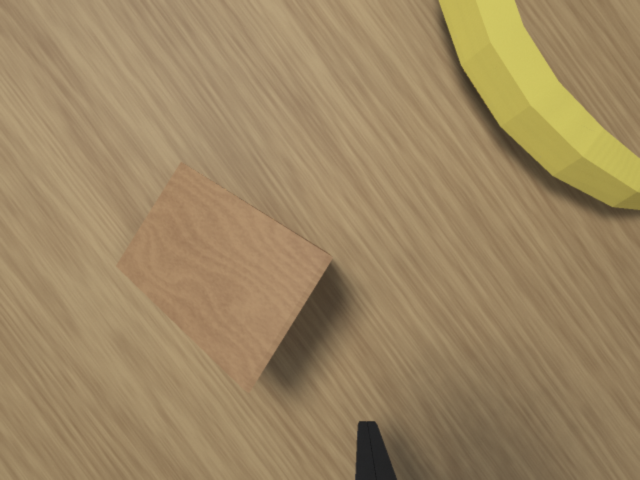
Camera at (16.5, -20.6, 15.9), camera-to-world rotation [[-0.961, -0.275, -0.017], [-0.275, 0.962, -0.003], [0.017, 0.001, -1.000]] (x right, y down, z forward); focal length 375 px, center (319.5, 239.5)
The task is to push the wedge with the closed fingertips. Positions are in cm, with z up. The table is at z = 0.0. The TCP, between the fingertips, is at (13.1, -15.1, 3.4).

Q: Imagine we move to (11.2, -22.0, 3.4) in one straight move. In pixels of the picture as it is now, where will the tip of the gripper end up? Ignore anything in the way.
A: (475, 244)

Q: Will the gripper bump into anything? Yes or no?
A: No

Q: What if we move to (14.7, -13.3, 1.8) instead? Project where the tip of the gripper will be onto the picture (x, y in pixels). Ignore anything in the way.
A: (304, 439)

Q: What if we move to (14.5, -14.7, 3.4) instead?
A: (322, 425)

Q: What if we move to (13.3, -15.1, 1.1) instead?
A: (352, 394)
